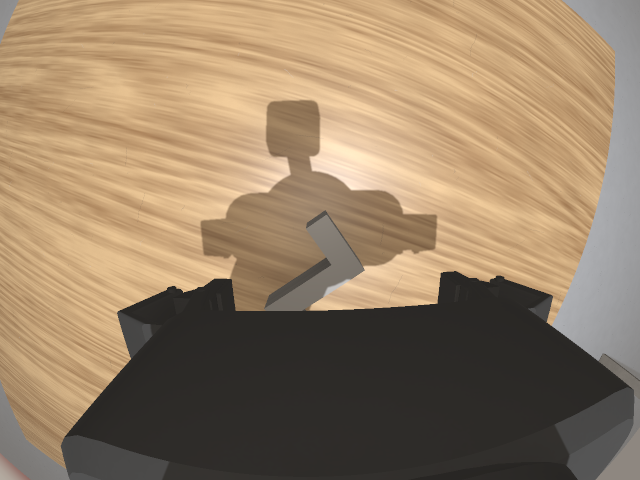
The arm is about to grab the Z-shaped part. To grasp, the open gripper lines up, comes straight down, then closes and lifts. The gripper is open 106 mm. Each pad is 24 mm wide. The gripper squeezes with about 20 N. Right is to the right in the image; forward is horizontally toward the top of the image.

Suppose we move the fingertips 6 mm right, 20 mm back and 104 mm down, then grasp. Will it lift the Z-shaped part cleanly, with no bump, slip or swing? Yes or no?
Yes

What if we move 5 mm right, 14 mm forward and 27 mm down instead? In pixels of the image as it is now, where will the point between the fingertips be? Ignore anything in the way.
[343, 256]

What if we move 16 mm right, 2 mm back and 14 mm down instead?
[365, 292]

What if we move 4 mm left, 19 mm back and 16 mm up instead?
[331, 349]

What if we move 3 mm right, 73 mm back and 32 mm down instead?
[336, 374]

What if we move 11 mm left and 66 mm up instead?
[318, 387]

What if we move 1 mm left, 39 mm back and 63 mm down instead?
[330, 313]

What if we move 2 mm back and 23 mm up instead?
[342, 324]

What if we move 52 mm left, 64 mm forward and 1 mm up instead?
[226, 169]
